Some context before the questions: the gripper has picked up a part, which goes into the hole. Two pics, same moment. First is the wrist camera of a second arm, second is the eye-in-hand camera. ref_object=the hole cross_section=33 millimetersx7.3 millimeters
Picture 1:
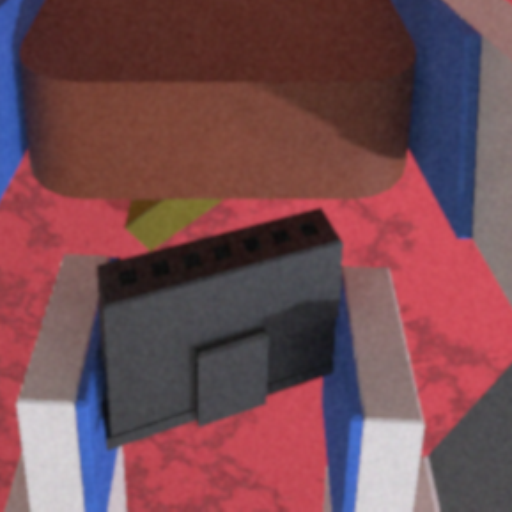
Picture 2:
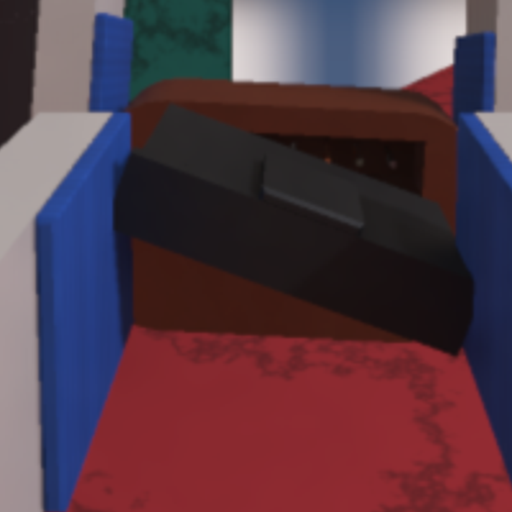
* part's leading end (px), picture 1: (222, 252)
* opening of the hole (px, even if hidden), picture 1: (224, 157)
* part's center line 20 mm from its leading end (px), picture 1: (222, 365)
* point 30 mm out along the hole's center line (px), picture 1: (223, 336)
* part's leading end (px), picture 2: (294, 179)
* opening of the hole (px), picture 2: (295, 162)
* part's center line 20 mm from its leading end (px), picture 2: (294, 242)
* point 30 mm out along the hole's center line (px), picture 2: (296, 246)
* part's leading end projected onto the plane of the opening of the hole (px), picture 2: (293, 149)
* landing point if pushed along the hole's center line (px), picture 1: (222, 167)
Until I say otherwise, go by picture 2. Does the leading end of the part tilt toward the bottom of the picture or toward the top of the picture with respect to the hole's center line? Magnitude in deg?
up, 0.2°
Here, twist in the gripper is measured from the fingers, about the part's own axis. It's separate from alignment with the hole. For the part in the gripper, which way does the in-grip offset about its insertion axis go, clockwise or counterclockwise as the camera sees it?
clockwise
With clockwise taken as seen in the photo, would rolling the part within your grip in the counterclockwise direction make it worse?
No
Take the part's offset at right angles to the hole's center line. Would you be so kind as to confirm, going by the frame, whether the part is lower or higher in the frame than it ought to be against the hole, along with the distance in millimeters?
Higher, 1.7 mm
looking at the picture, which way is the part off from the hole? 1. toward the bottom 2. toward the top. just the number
2
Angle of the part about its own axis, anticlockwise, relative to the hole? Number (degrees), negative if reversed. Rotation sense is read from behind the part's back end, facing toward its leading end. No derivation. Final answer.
-17.9
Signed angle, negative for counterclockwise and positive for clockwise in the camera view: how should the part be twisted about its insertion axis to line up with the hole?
-17.9°
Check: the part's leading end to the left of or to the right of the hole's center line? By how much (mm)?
left, 0.2 mm
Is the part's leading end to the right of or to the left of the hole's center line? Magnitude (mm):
left, 0.2 mm
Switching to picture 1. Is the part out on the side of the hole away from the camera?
No
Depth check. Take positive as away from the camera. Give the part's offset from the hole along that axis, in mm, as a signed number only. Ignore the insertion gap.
-1.7
